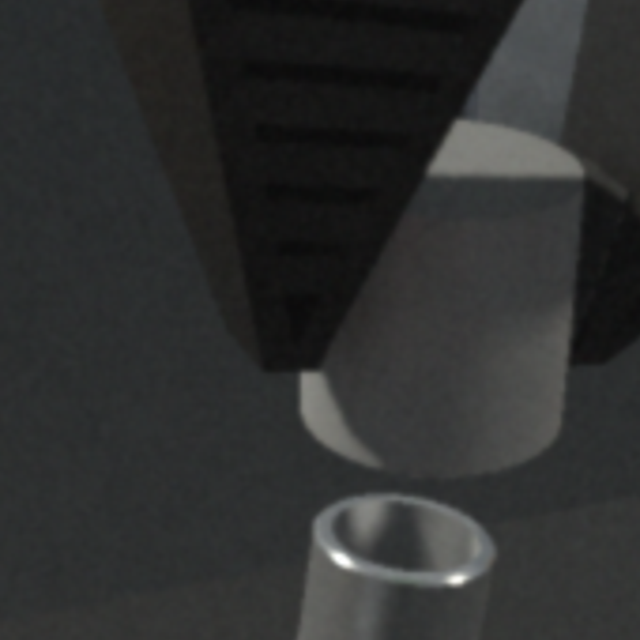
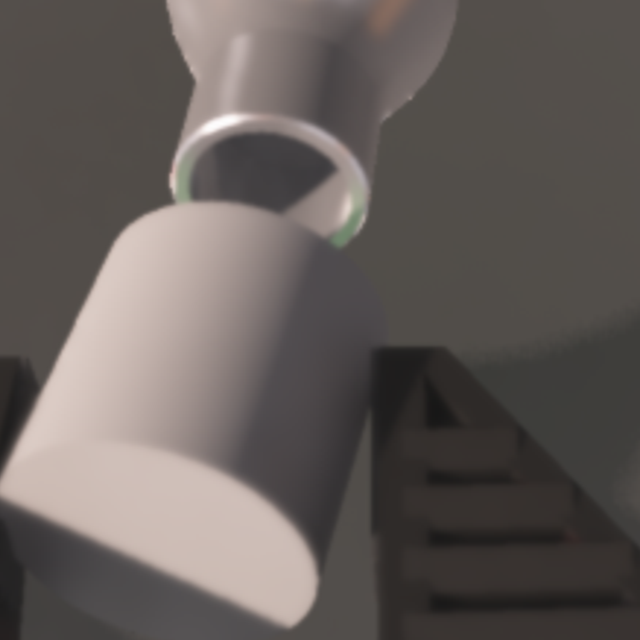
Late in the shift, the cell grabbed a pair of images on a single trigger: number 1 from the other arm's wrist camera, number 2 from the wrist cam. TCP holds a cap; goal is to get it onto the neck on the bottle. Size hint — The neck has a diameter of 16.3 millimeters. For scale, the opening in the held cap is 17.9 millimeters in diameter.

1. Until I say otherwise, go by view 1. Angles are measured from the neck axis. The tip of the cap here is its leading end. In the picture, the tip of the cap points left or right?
right

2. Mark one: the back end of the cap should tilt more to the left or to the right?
right

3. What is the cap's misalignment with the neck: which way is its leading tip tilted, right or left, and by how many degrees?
Right, 5 degrees

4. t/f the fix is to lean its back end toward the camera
false

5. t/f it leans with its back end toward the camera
true
